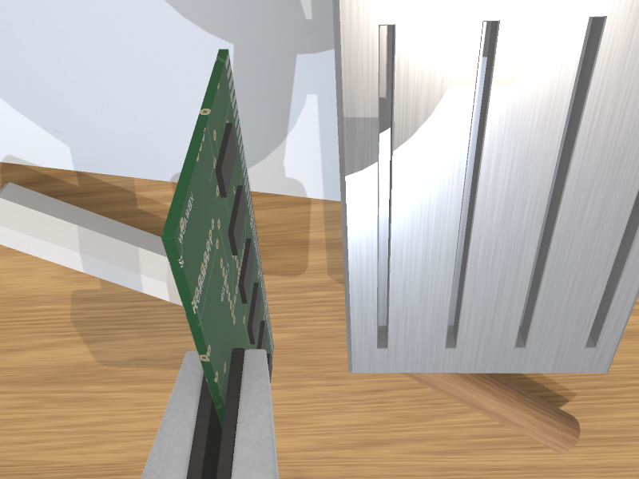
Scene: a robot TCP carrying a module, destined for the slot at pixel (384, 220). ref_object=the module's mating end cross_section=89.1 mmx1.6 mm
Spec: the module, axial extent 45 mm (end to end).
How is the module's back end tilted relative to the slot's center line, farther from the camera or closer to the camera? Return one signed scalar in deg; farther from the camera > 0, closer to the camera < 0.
6.3

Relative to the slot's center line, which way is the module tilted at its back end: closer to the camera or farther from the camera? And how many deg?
6.3 deg farther

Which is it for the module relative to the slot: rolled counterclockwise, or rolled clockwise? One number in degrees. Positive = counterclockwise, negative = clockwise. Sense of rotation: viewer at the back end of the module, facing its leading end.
-1.6

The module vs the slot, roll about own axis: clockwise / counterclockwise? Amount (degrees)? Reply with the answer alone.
1.6 deg clockwise

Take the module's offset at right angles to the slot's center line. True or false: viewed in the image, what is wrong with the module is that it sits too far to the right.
False

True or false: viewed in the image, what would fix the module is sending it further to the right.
True
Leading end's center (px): [253, 231]
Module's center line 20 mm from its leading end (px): [241, 303]
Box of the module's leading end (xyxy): [221, 59, 273, 340]
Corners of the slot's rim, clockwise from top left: [380, 32], [394, 32], [387, 345], [377, 345]
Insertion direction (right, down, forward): [0.05, -0.64, 0.76]
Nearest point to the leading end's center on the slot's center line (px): [385, 237]
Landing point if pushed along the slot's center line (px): [256, 215]
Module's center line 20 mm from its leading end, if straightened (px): [240, 295]
